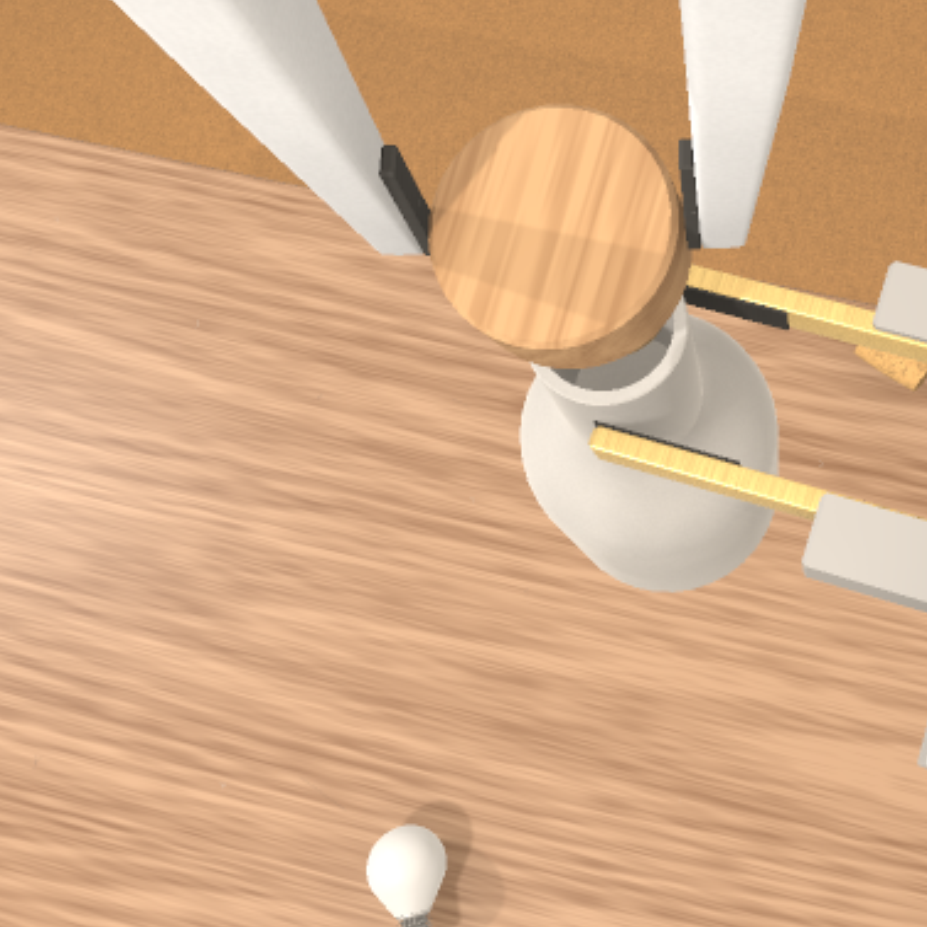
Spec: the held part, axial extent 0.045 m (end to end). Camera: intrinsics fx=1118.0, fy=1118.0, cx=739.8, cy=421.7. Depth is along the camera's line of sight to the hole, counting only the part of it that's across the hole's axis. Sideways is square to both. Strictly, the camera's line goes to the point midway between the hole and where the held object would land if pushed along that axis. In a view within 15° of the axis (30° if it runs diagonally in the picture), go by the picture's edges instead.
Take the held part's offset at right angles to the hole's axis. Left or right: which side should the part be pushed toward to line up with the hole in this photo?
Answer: left
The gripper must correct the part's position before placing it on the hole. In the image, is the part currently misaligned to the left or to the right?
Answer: To the right
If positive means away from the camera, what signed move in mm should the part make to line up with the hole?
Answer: +1.2 mm
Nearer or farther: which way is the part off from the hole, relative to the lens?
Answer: Nearer
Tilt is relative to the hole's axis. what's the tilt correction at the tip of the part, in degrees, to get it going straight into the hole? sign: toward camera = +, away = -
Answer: +5°
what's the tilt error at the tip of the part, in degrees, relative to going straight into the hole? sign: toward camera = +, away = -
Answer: -5°
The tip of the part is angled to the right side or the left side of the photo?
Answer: It is angled to the right side.
